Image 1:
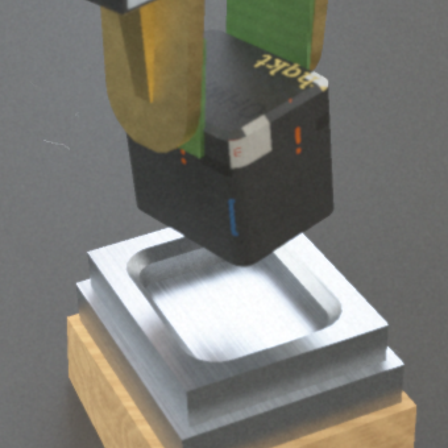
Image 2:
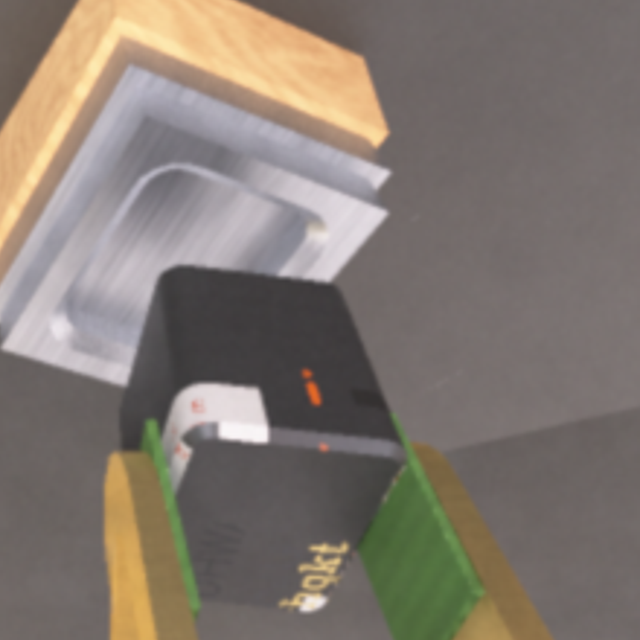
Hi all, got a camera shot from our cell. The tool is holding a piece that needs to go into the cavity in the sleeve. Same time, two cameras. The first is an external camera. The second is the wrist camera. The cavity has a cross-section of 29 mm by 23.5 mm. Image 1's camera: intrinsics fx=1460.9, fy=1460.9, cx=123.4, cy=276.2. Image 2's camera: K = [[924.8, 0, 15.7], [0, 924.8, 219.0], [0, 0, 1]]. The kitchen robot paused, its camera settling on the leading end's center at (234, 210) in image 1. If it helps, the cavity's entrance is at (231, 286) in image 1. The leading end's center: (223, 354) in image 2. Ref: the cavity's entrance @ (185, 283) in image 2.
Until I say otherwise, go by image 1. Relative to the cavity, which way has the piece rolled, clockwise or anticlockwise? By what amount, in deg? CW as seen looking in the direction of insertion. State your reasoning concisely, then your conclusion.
Across its leading end, its midline runs from (189, 238) to (277, 183)
Matched to the cavity, that would run from (179, 230) to (287, 191)
So it's rolled about 17° anticlockwise
Answer: anticlockwise, 17 deg
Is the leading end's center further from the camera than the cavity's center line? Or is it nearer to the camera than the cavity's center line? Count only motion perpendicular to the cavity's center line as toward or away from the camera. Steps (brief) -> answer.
Image 1: leading end at (234, 210), cavity at (231, 286)
Image 2: leading end at (223, 354), cavity at (185, 283)
Let g be the gap along the axis, d the offset away from image 1's camera, and s the offset to the right in image 1
s ≈ 0.8 mm
In image 1 it looks 12.0 mm out along the axis: 0.8 g + 0.61 d = 12.0
In image 2 it looks 2.1 mm across the axis (right is positive): 0.92 d + 0.38 s = 2.1
Solving: g = 13.5 mm, d = 2.0 mm
Answer: further
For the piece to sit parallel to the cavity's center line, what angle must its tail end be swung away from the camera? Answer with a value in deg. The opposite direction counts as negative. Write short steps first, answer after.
If it were straight, the piece would be seen about 56° from end-on
It's seen about 54° from end-on
Its tail end leans 56 - 54 = 2° nearer to the camera, so its leading end points further from the camera
Answer: +2
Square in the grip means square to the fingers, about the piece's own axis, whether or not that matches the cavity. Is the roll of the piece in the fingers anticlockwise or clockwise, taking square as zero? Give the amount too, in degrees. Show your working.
Across its leading end, its midline runs from (189, 238) to (277, 183)
Square in the fingers, that would run from (193, 240) to (273, 181)
So it's rolled about 5° clockwise
Answer: clockwise, 5 deg
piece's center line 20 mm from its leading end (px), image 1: (223, 102)
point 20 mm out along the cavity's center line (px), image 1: (228, 183)
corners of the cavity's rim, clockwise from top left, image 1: (130, 260), (255, 222), (339, 315), (204, 359)
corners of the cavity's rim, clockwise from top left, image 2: (163, 169), (325, 230), (203, 379), (55, 332)
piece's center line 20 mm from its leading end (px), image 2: (254, 493)
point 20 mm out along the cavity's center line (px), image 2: (216, 400)
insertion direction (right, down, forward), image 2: [-0.03, -0.60, 0.80]
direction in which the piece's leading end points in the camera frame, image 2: [0.03, -0.58, 0.81]
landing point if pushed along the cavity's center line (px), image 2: (201, 279)
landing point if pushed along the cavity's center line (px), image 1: (235, 279)
